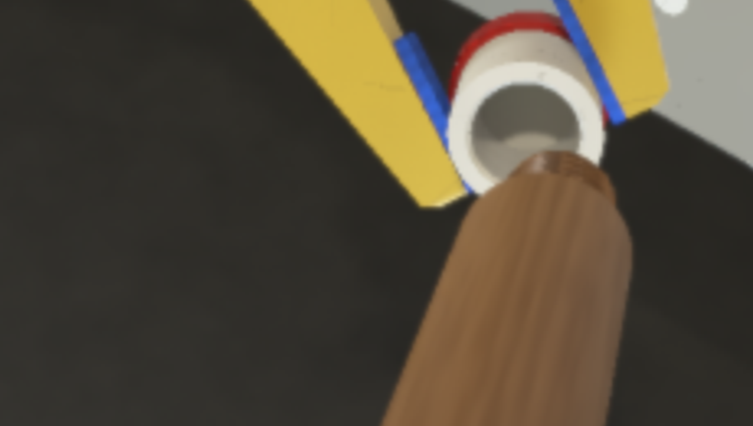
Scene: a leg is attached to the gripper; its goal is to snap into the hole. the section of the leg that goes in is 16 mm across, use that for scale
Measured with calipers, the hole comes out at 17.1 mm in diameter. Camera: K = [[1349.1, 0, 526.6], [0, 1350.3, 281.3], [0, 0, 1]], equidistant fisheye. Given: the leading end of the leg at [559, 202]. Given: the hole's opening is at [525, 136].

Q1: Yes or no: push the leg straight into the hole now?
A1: No. Tilt the leg's rear end 5° right, pivoting on its tip. Move the leg 5.5 mm left. Then slide it straight in.
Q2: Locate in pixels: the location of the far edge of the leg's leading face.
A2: [556, 250]
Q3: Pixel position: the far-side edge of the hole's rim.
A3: [522, 188]
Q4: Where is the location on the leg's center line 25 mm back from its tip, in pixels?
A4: [537, 279]
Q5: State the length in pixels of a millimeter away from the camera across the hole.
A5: 6.1
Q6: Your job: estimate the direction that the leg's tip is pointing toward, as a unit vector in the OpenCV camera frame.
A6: [0.13, -0.42, 0.90]
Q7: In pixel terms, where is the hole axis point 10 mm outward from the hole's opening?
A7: [523, 159]
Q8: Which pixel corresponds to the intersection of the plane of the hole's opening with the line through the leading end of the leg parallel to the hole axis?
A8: [561, 137]
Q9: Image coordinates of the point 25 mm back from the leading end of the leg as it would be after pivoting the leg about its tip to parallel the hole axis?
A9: [557, 281]
